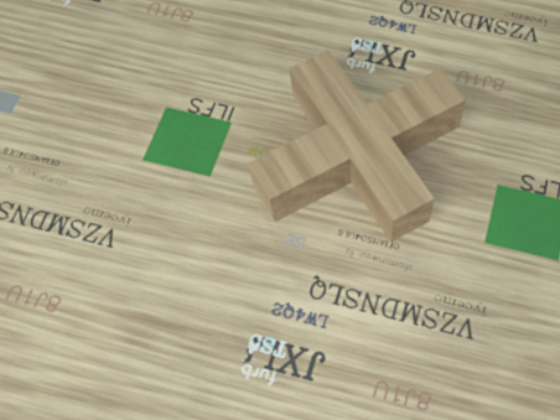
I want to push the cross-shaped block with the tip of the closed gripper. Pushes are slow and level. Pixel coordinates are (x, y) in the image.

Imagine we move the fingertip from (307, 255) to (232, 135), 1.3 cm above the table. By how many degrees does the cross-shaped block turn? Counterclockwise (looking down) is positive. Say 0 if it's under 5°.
-41
